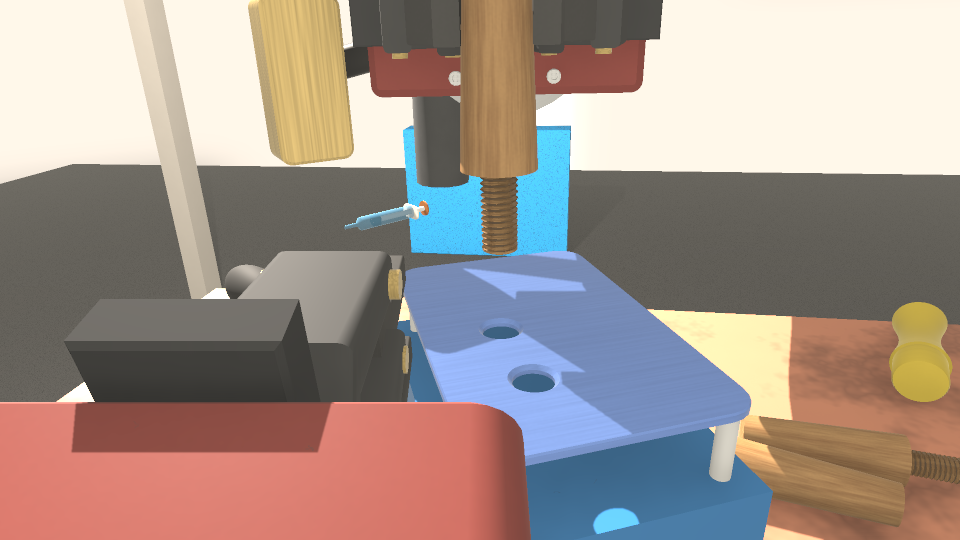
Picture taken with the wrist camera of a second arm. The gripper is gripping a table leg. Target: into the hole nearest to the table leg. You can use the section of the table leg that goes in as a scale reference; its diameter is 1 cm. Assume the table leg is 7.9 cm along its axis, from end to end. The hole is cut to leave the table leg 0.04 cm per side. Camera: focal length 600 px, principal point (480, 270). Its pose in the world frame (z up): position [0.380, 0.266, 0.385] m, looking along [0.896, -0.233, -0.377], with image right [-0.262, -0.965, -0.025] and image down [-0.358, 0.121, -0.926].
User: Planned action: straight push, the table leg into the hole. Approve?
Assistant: Yes. It's lined up and straight, so push it straight in.

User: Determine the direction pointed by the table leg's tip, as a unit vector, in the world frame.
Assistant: [0.00, 0.00, -1.00]

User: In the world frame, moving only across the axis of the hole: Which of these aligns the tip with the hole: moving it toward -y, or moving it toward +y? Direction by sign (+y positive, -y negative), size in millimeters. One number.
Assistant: 0

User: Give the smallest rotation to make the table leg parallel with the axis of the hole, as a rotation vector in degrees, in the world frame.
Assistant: [0, 0, 0]
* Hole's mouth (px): (500, 328)
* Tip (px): (499, 249)
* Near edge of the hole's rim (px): (501, 337)
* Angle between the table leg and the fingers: 90°
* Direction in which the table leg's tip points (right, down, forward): [0.03, 0.93, 0.38]
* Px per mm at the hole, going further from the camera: 1.6
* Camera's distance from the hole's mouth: 17.3 cm
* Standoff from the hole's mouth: 24 mm
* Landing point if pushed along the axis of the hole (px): (500, 328)
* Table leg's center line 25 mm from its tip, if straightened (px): (498, 157)
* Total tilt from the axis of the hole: 0°
